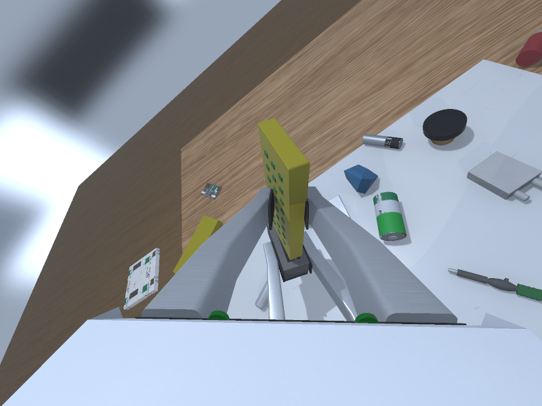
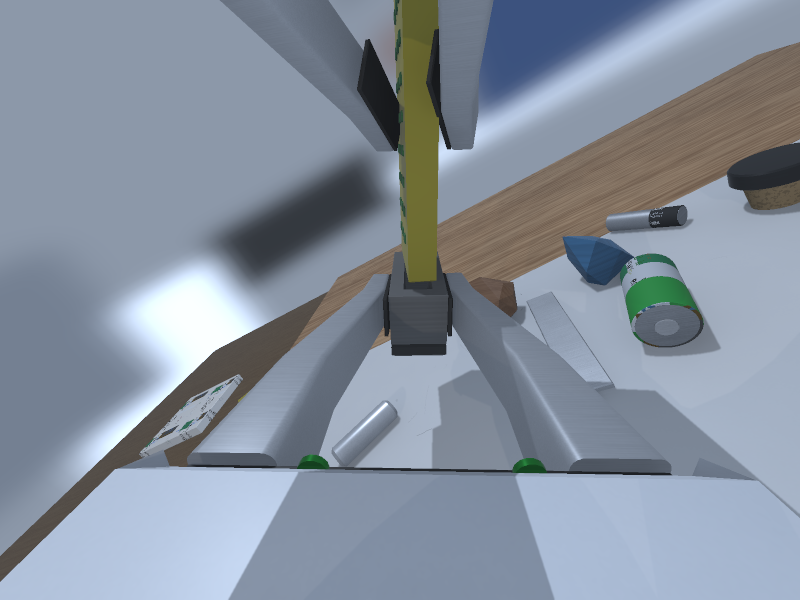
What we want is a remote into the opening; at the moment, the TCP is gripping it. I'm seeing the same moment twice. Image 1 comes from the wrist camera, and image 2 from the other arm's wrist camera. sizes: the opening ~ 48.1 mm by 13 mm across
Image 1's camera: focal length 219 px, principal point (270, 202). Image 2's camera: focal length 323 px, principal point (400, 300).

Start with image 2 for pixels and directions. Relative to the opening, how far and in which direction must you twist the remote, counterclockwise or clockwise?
Twist it 4.9° clockwise.
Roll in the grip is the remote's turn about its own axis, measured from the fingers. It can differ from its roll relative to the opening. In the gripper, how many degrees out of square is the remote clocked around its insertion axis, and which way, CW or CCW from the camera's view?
23.6° CCW
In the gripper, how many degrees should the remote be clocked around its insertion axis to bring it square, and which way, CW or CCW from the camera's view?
23.6° CW
